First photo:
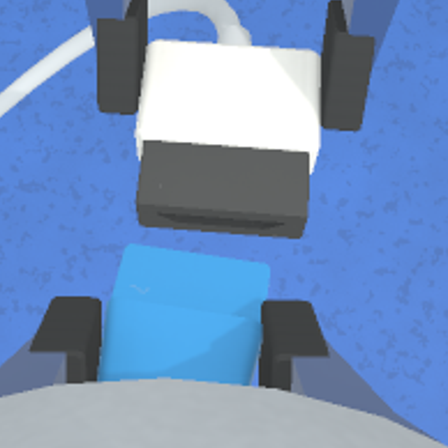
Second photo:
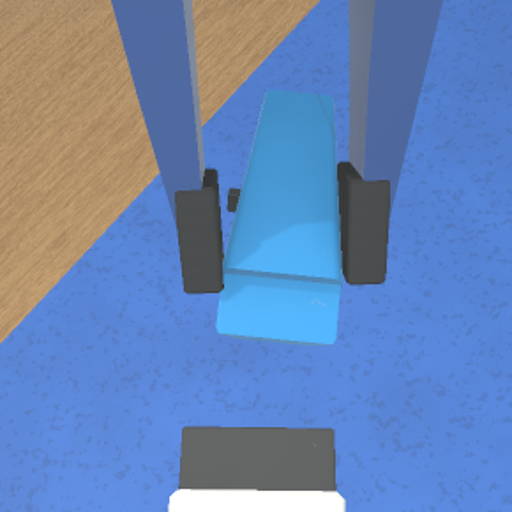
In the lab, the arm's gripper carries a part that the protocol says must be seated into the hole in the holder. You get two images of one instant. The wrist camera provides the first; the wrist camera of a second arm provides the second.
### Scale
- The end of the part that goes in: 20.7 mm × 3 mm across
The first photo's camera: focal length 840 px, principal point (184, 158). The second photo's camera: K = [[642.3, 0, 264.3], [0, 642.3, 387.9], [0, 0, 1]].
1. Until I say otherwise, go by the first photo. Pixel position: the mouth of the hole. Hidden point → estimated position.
(220, 221)
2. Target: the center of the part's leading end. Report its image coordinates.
(197, 259)
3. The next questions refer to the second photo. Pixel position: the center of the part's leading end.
(275, 340)
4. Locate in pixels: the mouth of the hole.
(258, 434)
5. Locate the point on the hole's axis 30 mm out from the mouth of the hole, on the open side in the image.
(260, 292)
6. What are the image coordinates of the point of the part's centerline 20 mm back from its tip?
(286, 231)
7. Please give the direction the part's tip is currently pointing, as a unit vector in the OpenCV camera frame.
[-0.10, 0.98, -0.14]
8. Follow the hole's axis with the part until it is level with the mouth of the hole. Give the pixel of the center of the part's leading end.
(274, 409)
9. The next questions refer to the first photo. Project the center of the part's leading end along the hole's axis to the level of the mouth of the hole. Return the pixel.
(204, 180)
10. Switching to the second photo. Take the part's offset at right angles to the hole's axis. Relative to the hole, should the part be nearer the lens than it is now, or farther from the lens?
Farther
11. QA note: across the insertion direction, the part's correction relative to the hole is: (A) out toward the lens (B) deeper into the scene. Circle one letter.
B
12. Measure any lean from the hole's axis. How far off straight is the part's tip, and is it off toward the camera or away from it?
12°, away from the camera
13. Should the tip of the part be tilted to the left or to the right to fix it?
The tip should be tilted to the right.
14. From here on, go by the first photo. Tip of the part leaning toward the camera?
No
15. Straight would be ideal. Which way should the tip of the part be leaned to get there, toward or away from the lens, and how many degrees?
Toward the lens, 12°
